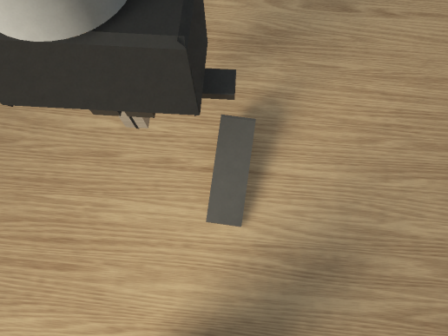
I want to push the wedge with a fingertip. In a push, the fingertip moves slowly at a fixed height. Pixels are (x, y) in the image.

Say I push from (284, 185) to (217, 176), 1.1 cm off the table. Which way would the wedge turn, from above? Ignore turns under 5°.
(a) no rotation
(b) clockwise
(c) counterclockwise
b
